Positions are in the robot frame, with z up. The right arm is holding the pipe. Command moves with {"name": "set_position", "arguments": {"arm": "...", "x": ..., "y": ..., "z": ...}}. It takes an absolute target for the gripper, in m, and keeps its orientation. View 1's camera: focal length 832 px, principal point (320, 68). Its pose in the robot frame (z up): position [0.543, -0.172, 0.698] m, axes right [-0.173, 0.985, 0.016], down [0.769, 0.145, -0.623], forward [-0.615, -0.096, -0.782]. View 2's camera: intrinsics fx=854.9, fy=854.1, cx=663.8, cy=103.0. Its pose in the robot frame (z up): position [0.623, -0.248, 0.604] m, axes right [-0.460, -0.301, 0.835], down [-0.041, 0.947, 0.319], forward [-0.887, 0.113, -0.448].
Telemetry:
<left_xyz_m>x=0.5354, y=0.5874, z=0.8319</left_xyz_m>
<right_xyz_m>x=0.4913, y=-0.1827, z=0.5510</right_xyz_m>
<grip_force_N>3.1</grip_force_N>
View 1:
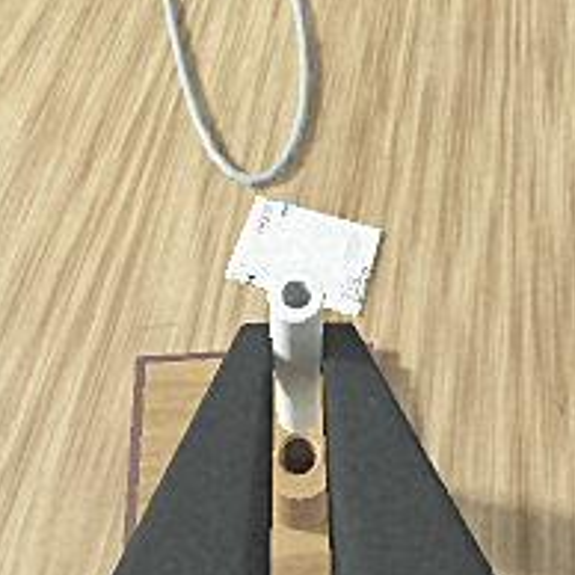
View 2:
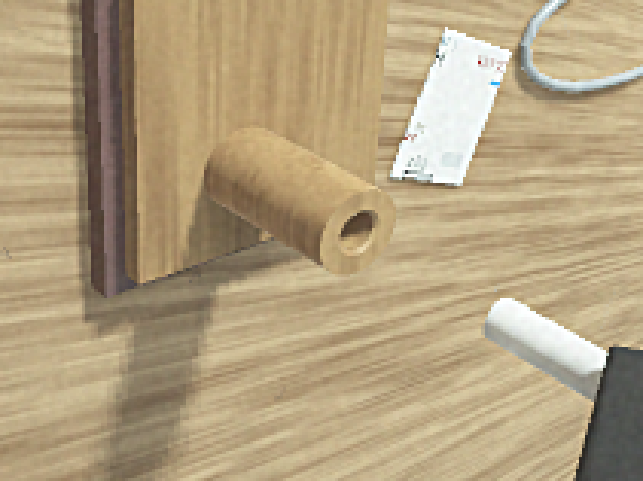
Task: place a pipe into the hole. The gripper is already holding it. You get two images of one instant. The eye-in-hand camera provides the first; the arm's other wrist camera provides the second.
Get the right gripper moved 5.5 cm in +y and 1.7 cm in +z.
{"name": "set_position", "arguments": {"arm": "right", "x": 0.4913, "y": -0.1277, "z": 0.5680}}
